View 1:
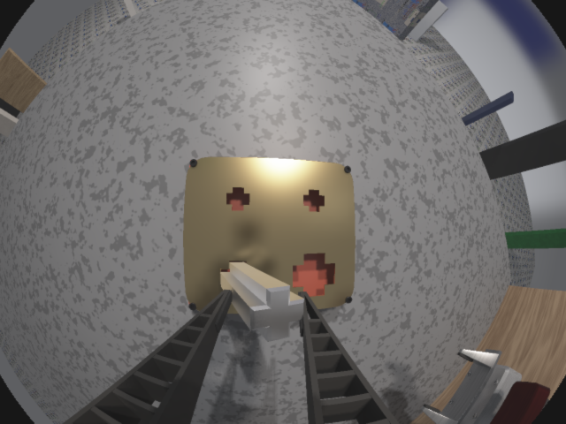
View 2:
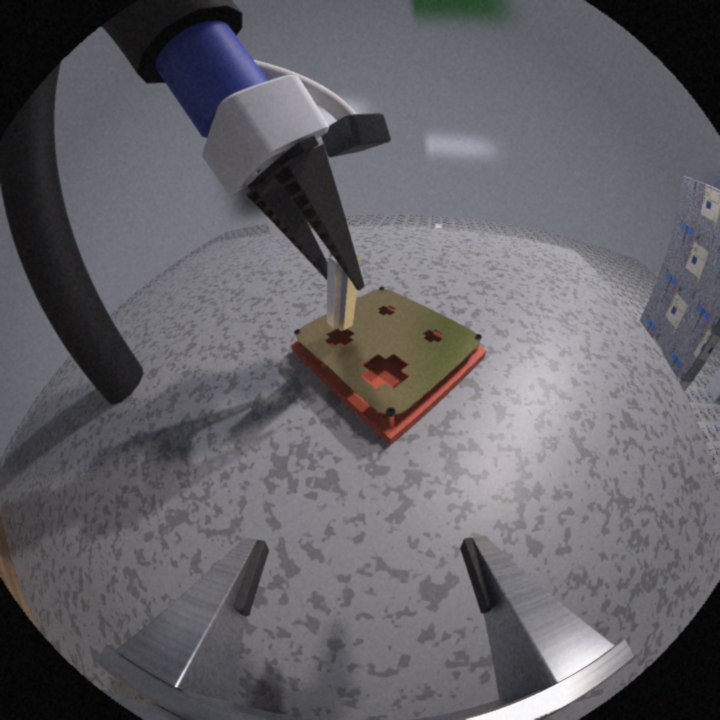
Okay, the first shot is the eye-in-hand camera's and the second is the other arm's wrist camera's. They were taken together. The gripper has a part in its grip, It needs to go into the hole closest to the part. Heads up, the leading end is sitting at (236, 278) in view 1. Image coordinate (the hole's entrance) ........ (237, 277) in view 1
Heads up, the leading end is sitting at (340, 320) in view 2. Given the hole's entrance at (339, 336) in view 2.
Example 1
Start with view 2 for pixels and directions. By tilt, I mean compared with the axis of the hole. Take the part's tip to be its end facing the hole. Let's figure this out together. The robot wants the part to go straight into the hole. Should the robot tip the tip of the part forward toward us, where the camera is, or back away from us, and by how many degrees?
Forward toward us, 14 degrees.
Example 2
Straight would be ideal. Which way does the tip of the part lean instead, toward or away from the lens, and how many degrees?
Away from the lens, 14°
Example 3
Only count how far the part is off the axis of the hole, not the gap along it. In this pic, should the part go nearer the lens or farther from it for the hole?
Nearer
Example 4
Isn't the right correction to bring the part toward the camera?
Yes
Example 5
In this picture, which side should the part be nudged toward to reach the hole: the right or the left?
It should be nudged toward the left.
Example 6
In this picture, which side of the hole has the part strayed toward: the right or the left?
It has strayed toward the right.
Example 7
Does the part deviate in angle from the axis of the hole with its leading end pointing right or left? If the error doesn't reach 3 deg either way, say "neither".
left
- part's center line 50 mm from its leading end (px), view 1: (262, 300)
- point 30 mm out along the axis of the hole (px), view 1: (235, 288)
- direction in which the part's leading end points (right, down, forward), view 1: [-0.44, 0.09, 0.89]
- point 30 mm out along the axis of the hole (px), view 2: (334, 309)
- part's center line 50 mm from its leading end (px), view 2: (343, 276)
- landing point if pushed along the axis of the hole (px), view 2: (342, 335)
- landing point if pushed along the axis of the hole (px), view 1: (237, 273)
